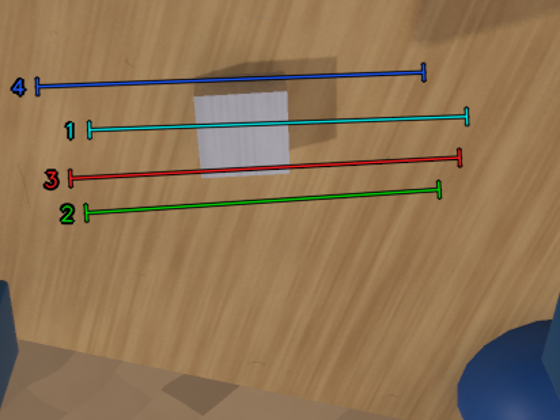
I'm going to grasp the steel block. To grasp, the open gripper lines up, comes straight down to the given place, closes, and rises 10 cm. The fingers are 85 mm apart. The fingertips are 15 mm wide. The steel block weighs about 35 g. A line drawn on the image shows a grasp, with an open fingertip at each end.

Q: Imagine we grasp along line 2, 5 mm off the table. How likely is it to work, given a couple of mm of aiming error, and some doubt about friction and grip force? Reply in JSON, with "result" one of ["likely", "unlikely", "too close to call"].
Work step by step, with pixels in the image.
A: Open fingertips: (86, 212) and (439, 189)
Way in: clear.
Between the pads: nothing. They close 3 mm to the side of it.
Answer: {"result": "unlikely"}
